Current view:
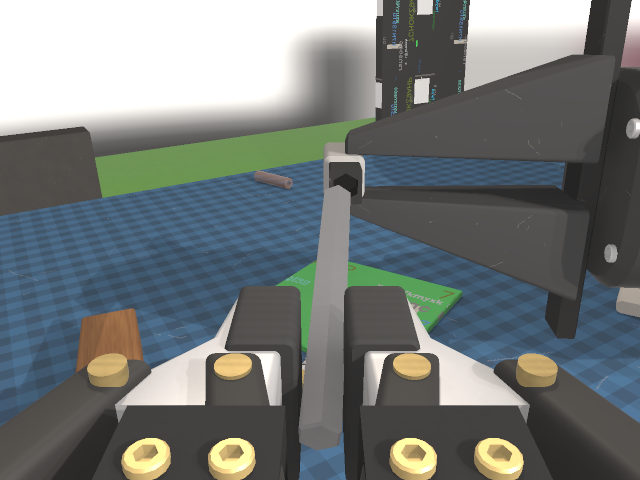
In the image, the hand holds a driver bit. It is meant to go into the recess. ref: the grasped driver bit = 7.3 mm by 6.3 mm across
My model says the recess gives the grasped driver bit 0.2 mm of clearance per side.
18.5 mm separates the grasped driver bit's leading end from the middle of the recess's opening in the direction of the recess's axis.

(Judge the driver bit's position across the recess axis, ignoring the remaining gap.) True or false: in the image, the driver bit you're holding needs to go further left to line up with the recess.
False

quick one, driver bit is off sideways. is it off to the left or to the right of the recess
to the left

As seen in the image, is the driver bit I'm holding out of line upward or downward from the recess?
upward

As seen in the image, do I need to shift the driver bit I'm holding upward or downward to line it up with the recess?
downward

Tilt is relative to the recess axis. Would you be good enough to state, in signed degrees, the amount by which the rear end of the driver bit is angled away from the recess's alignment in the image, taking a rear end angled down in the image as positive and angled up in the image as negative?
+18°

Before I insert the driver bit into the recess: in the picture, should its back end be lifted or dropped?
Lifted

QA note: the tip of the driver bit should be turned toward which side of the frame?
Left

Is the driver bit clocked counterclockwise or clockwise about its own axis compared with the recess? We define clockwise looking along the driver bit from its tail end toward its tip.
clockwise

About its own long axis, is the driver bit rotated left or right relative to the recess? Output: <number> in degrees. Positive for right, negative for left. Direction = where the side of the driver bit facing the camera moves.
6
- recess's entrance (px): (345, 186)
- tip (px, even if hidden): (336, 196)
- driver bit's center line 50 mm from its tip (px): (325, 352)
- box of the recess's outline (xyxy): [333, 174, 357, 199]
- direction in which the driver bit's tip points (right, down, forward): [0.06, -0.60, 0.80]
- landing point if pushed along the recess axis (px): (335, 179)
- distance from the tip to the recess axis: 3.6 mm
